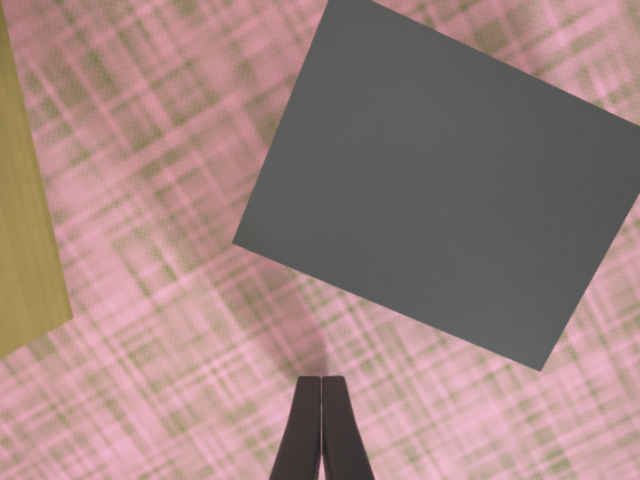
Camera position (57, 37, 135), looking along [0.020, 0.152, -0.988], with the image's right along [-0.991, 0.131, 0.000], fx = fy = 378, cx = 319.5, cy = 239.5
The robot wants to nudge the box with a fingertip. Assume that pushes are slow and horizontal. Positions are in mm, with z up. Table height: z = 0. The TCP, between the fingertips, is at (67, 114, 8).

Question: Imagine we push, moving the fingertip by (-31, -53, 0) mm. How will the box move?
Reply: It slides along with almost no turn.
